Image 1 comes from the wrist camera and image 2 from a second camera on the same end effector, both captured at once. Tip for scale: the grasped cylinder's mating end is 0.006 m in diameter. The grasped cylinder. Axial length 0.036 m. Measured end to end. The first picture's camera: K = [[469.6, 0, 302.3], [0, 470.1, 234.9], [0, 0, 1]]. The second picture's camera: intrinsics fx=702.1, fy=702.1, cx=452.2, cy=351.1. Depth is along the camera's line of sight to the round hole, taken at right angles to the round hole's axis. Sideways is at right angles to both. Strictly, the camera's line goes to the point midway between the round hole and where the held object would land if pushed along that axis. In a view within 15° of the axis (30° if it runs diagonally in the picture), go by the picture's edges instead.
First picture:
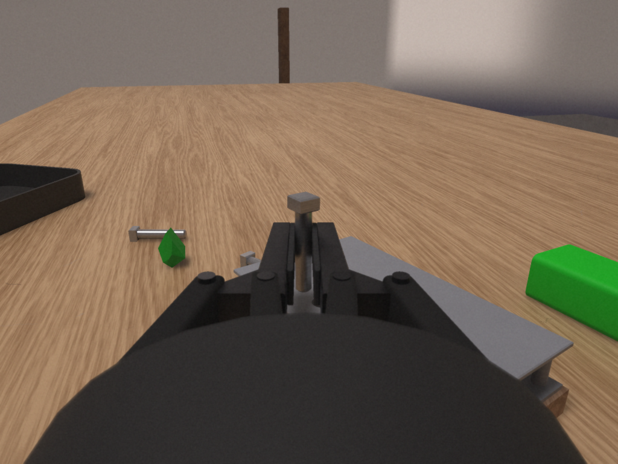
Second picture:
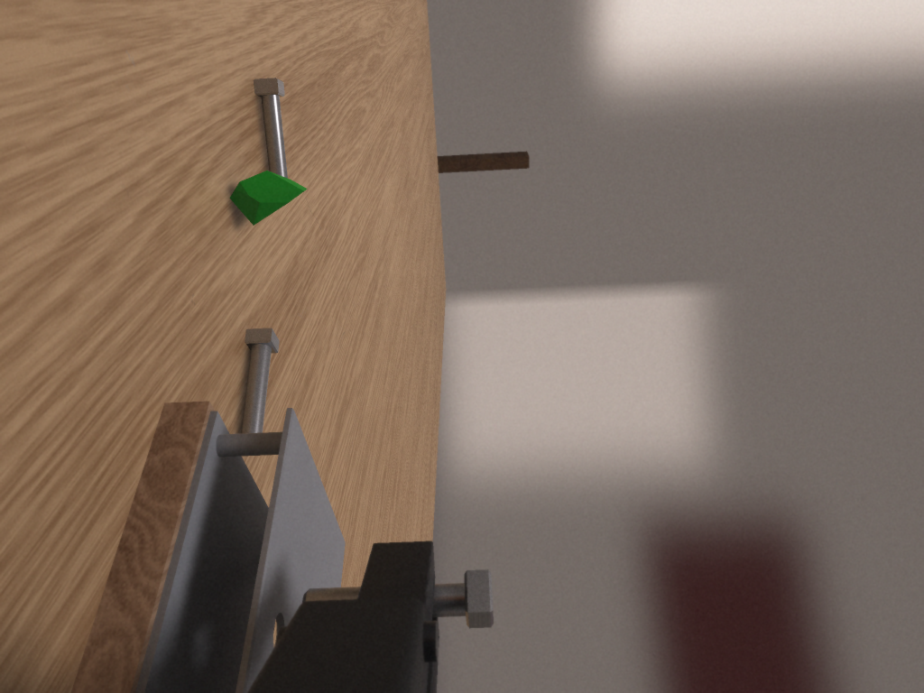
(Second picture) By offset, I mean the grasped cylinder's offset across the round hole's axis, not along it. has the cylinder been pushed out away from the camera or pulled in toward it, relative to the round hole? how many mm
pulled in toward the camera, 4.9 mm

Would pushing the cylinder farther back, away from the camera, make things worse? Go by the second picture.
No
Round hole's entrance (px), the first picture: (321, 302)
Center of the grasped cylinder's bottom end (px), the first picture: (303, 289)
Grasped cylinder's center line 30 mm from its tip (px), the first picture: (303, 211)
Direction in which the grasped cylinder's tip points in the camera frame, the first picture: [0.00, 0.93, 0.37]
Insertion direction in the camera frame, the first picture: [0.00, 0.93, 0.38]
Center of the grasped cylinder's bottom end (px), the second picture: (304, 605)
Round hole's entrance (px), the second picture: (279, 633)
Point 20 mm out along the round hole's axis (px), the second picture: (381, 630)
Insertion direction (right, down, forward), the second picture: [-1.00, 0.04, 0.04]
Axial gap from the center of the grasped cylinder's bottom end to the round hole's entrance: 6.1 mm
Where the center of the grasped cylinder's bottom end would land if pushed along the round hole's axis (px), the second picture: (273, 606)
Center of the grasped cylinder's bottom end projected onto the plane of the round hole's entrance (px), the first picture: (303, 303)
